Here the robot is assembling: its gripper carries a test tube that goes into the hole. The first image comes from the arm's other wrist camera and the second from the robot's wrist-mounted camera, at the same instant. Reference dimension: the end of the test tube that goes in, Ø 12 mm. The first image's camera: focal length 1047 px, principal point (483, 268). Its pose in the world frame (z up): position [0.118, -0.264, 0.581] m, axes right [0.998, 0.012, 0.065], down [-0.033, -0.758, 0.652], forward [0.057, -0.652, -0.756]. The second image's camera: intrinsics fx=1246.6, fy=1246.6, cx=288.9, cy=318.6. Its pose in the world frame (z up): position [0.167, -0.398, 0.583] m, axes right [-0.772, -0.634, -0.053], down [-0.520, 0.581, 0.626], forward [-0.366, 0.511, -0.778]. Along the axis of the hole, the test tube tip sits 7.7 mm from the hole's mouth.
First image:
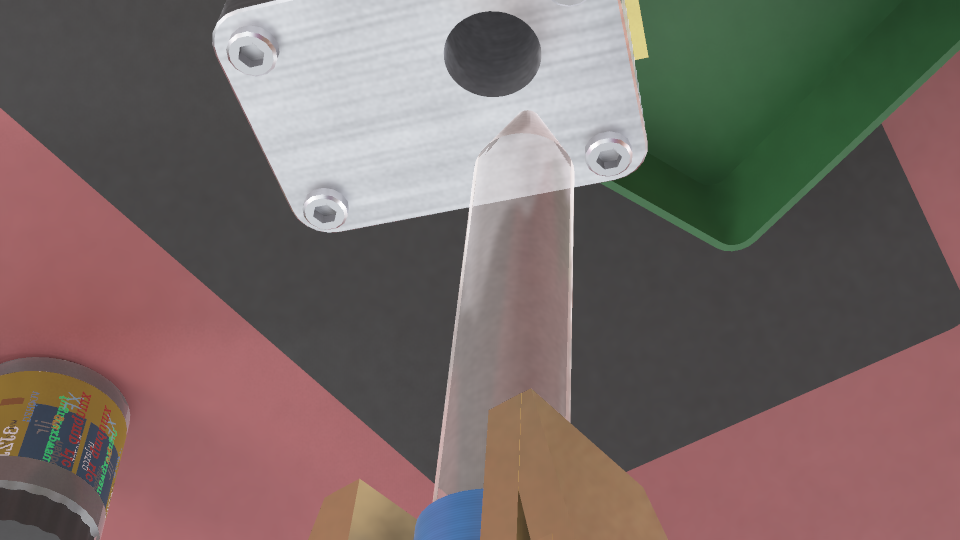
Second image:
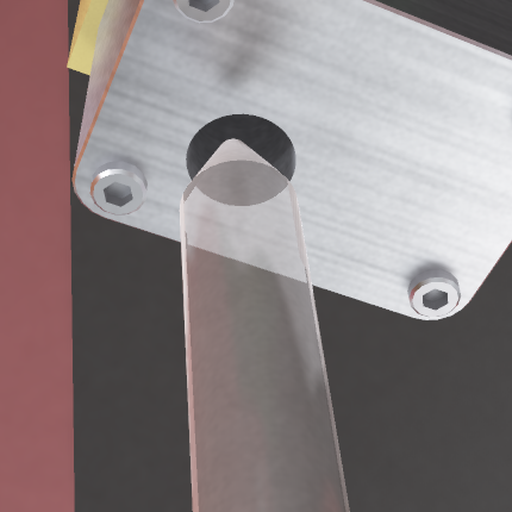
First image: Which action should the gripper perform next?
Swing the test tube's rear end 3° right and 2° to the near side, pivoting on its tip. Move the test tube 4.6 mm left and 4.7 mm to the near side. Then guide it straight in.
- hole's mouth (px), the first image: (492, 55)
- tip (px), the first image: (527, 119)
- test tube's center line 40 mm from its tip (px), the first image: (511, 359)
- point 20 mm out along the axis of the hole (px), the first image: (489, 145)
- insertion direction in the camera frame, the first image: [0.03, -0.67, 0.74]
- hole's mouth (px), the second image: (241, 161)
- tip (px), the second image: (232, 150)
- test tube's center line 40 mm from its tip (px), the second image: (261, 417)
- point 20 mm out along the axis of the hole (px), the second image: (241, 270)
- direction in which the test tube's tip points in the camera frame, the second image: [-0.09, -0.65, 0.75]
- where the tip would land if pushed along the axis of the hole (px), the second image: (233, 112)
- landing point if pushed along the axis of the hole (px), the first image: (527, 86)
